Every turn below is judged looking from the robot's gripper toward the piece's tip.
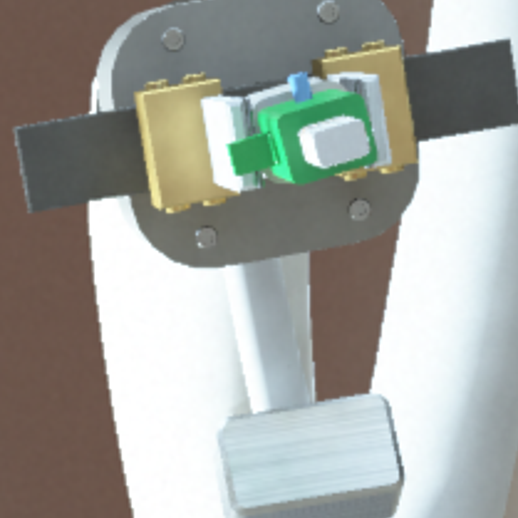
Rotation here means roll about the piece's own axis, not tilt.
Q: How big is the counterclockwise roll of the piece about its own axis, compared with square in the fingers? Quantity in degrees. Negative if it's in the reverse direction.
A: -6
